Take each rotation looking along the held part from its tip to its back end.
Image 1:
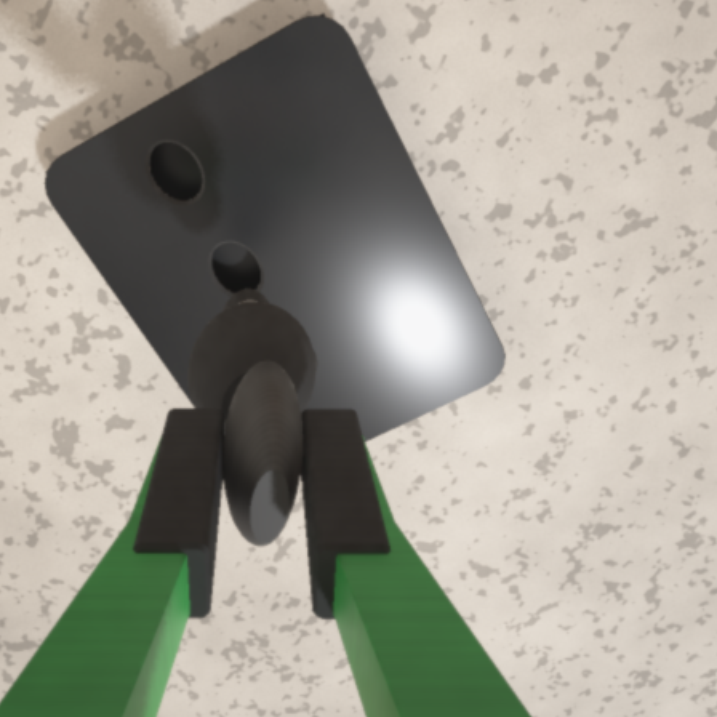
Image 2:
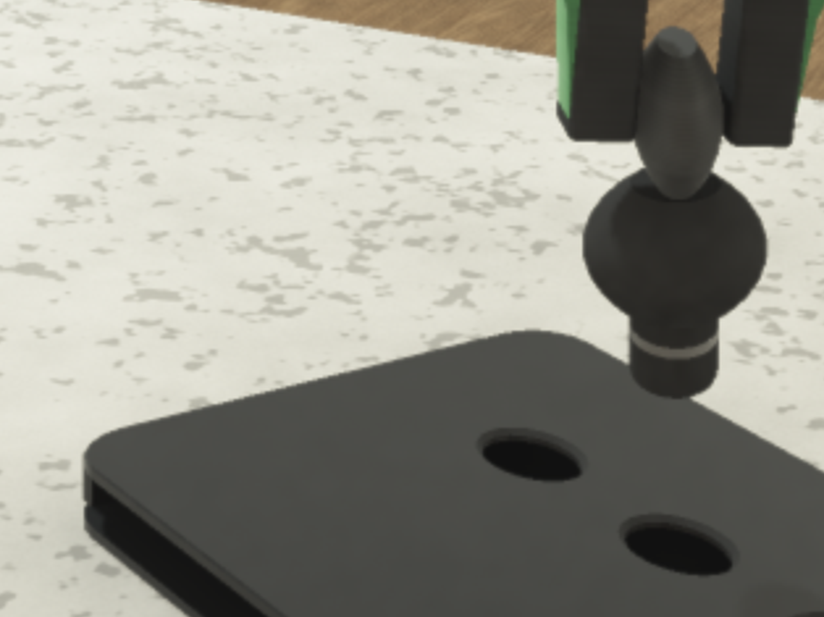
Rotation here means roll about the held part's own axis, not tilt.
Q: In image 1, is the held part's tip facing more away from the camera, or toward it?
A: away

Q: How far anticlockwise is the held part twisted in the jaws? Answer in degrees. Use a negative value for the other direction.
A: 6
